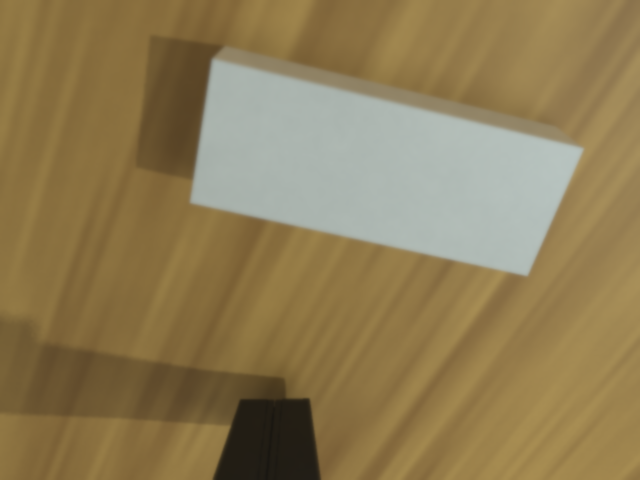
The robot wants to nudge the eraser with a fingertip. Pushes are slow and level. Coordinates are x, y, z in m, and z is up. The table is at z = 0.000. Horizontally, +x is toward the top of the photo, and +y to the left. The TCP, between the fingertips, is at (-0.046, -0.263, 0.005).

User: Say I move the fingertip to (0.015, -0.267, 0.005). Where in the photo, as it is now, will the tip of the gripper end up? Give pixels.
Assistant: (289, 85)

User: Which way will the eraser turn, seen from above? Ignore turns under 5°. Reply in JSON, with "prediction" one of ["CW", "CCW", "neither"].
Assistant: {"prediction": "CW"}

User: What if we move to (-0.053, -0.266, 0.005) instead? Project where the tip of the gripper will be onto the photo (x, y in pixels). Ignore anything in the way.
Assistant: (291, 453)
